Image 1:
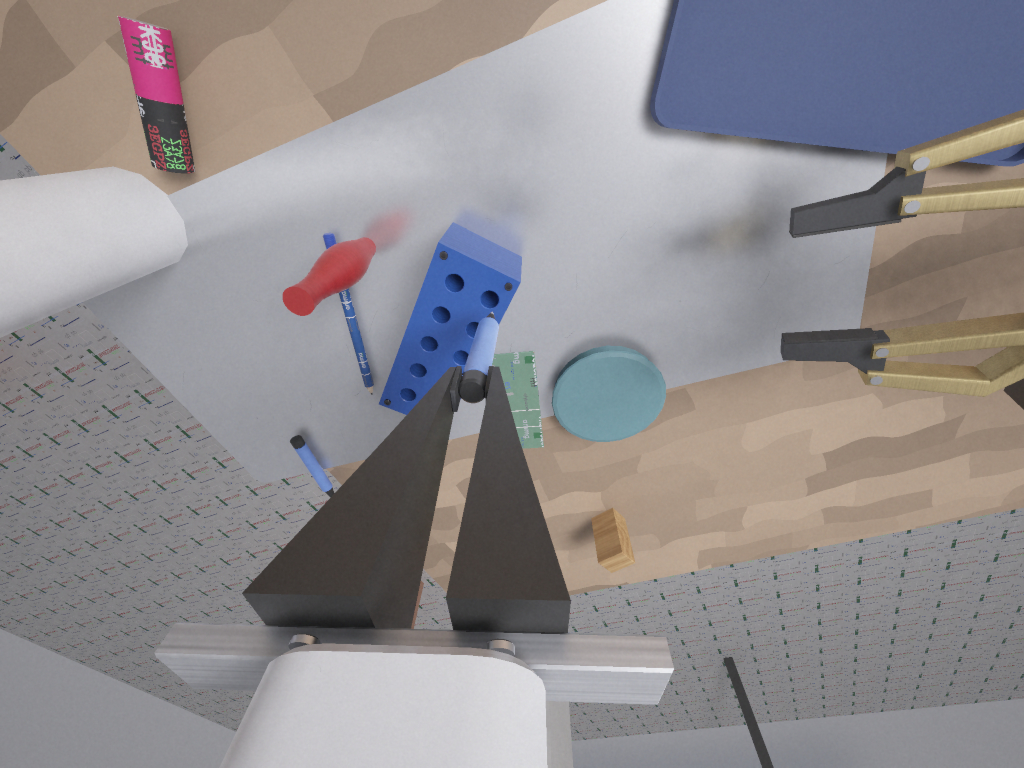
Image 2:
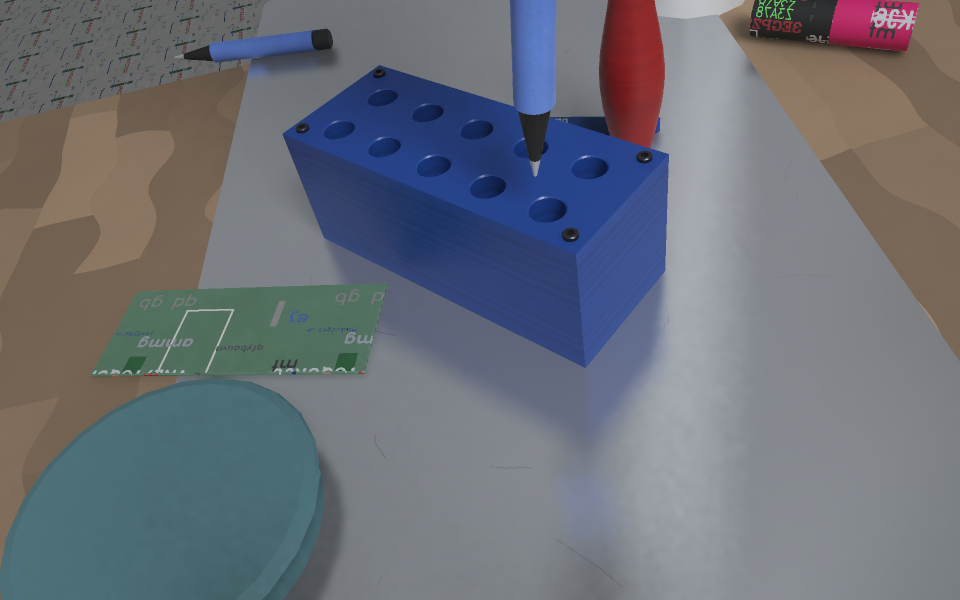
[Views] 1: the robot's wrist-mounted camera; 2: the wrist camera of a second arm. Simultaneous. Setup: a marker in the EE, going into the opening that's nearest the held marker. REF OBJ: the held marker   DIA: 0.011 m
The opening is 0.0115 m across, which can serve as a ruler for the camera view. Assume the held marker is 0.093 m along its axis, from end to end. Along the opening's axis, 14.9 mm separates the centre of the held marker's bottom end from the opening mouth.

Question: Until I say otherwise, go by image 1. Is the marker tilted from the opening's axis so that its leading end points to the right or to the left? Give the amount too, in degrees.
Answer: 1° right

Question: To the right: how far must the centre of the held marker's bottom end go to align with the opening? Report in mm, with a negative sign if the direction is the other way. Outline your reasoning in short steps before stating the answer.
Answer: Leading end at [492, 312], opening at [489, 299]
Gap along the axis ≈ 14.9 mm
Pushed straight in, it lands at [494, 302]
Its miss has a component of 5.0 px to the right
Scale that way ≈ 1.63 px/mm
Offset = 5.0 / 1.63 = 3.1 mm
Answer: -3.1

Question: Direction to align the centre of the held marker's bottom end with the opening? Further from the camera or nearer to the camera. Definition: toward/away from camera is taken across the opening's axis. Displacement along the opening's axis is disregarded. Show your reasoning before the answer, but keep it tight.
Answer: Image 1: leading end at [492, 312], opening at [489, 299]
Image 2: leading end at [535, 175], opening at [547, 209]
Let g be the gap along the axis, d the offset away from image 1's camera, and s the offset to the right in image 1
s ≈ 3.1 mm
In image 1 it looks 6.7 mm out along the axis: 0.38 g + 0.92 d - 0.01 s = 6.7
In image 2 it looks 10.0 mm out along the axis: 0.77 g + 0.28 d - 0.58 s = 10.0
Solving: g = 14.9 mm, d = 1.2 mm
Answer: Nearer

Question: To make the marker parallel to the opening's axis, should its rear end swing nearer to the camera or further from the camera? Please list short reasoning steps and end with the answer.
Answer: If it were straight, the marker would be seen about 24° from end-on
It's seen about 19° from end-on
Its rear end leans 24 - 19 = 5° nearer to the camera, so its leading end points further from the camera
Answer: Further
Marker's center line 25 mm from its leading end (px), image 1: [488, 327]
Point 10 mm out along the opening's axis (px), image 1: [488, 306]
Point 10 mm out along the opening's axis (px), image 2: [544, 182]
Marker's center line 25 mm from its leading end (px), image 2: [534, 99]
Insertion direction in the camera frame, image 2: [0.14, 0.69, 0.71]
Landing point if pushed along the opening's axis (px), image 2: [540, 214]
